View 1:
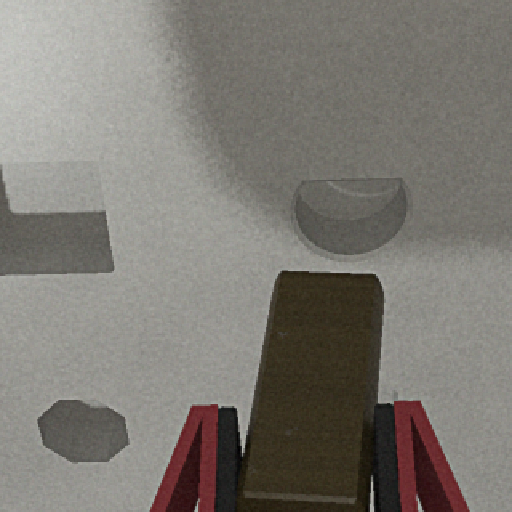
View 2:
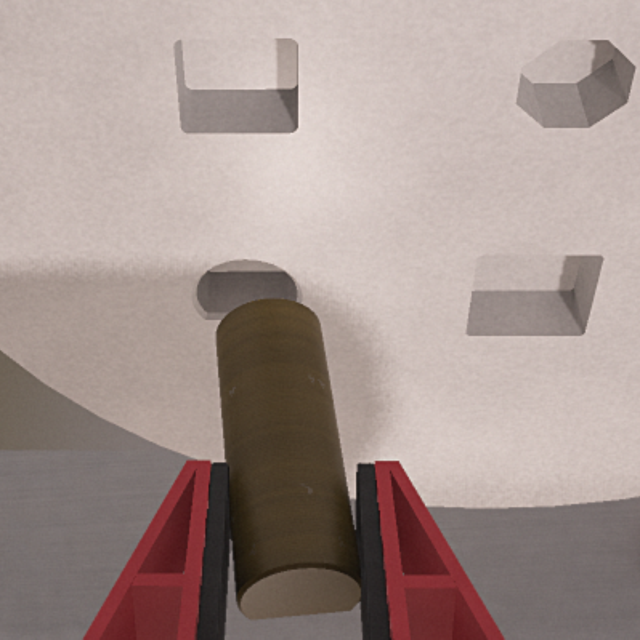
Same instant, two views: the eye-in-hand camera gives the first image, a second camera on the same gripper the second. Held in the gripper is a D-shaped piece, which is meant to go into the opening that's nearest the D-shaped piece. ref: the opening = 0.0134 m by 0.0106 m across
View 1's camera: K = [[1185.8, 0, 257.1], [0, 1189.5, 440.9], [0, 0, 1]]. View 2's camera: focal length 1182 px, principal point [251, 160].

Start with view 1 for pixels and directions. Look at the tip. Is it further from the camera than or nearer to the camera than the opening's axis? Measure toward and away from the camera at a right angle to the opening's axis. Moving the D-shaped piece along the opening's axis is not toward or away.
further
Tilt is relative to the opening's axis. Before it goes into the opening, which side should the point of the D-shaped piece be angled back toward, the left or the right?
It should be angled back toward the left.
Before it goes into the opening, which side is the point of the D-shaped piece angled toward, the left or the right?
It's angled toward the right.
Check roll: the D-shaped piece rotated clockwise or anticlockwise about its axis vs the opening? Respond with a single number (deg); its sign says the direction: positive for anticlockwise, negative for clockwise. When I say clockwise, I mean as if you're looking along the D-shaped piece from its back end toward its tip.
0
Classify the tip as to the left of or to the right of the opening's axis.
left
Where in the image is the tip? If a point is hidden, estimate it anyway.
[328, 296]
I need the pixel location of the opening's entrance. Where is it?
[351, 211]
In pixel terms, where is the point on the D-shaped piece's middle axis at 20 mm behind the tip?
[313, 414]
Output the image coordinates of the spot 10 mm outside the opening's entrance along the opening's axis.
[355, 261]
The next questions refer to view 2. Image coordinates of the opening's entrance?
[246, 297]
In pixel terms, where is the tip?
[268, 331]
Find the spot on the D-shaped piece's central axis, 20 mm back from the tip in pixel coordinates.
[285, 470]
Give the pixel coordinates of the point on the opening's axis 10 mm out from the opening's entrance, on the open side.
[244, 357]
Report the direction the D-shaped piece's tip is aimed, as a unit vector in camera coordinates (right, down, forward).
[-0.08, -0.66, 0.74]
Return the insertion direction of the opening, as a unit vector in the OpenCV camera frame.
[0.02, -0.67, 0.74]
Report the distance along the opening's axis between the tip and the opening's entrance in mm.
10 mm
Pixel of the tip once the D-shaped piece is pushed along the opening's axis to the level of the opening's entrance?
[269, 272]
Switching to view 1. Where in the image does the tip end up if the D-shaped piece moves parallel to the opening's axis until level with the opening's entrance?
[326, 246]
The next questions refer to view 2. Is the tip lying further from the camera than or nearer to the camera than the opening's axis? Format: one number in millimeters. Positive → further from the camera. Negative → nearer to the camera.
-5
